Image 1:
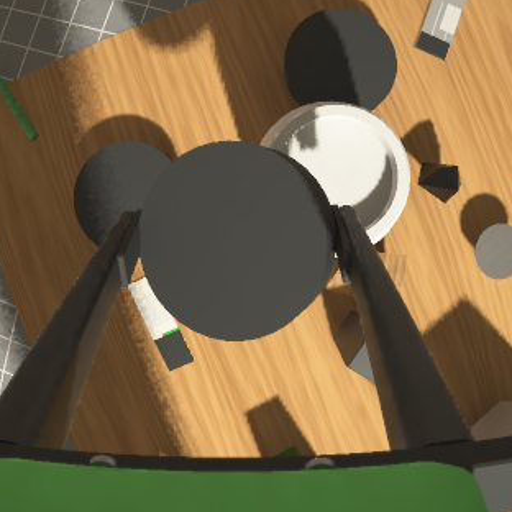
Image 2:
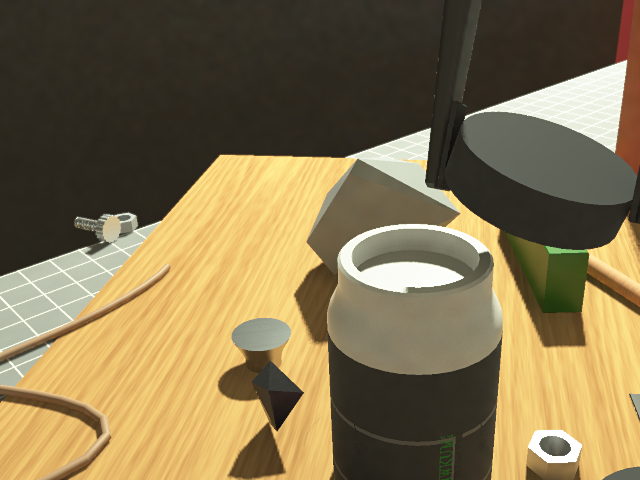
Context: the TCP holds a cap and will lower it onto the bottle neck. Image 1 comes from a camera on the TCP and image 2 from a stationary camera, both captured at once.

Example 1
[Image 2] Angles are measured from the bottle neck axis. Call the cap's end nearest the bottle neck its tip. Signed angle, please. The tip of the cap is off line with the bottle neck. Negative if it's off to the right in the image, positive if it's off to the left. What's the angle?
16.2°
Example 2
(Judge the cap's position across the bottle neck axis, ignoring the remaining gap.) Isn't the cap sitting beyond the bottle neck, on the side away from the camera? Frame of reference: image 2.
Yes
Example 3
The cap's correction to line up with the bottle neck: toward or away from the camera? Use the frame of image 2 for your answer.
Toward
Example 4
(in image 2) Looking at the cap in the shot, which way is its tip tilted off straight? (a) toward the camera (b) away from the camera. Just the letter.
b
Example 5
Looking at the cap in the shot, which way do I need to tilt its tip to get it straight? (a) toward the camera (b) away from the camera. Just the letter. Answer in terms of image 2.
a
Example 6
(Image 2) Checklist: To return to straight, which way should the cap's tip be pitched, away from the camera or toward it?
The tip should be pitched 4.6° toward the camera.
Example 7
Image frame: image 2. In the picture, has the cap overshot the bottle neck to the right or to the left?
It has overshot to the right.
